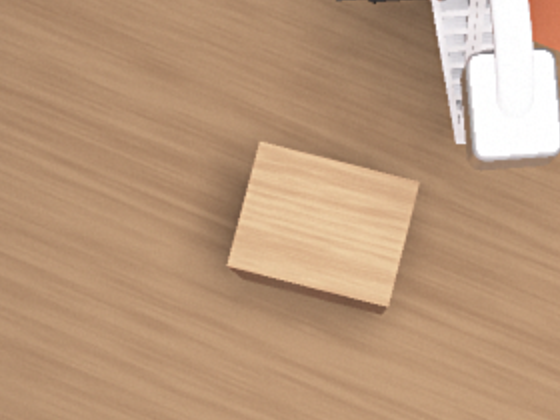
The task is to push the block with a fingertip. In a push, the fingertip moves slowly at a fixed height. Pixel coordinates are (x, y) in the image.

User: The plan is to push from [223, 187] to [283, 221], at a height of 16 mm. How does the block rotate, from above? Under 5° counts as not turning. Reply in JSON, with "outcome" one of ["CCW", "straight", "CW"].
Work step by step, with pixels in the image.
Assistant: In the image, it goes mostly right.
The center of mass is at [324, 234]. Projected to the push's height, it's at [325, 240].
The push's line passes through the center of mass.
Pushing right, through the center of mass, slides it with almost no turn.
Answer: {"outcome": "straight"}
